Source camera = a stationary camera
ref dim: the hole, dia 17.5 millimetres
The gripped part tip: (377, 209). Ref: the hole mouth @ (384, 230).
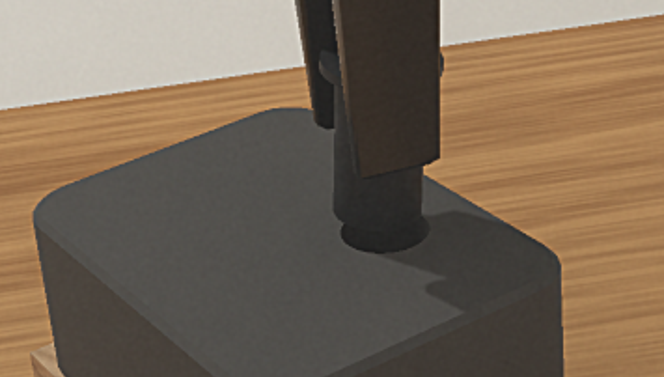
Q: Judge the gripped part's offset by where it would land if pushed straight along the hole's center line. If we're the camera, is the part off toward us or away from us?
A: away from us
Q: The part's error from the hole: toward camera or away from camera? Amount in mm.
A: Away from camera, 1 mm.
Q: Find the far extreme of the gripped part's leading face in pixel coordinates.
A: (375, 188)
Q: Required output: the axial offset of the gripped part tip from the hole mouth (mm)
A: 4 mm
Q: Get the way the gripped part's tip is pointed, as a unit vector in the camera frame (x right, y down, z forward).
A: [0.01, 0.89, 0.45]
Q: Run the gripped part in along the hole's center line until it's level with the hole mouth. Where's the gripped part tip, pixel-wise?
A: (378, 226)
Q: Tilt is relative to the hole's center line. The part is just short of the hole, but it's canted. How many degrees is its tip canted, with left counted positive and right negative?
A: +5°
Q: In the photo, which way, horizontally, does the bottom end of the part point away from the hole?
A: Left
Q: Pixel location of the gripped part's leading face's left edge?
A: (333, 209)
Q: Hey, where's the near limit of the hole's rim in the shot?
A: (386, 253)
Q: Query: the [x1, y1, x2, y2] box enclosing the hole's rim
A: [340, 207, 429, 253]
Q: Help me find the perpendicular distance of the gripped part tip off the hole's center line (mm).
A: 2 mm
